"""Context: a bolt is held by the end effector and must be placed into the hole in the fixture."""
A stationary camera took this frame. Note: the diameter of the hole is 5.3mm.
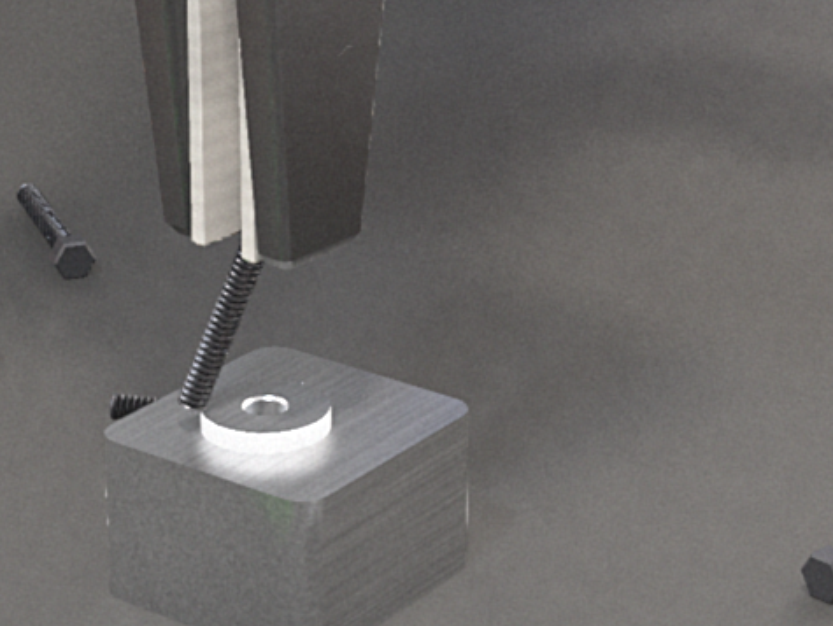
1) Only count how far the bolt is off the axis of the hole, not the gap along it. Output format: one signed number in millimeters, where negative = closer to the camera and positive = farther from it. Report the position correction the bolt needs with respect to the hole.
1.1
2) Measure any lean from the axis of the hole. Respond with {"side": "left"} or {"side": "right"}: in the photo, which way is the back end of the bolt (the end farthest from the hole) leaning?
{"side": "right"}
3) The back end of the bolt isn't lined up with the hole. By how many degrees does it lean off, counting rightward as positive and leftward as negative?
+21°
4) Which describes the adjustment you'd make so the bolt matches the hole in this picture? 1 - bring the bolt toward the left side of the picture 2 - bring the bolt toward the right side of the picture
2
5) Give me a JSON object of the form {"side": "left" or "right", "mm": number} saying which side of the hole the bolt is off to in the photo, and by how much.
{"side": "left", "mm": 9.5}
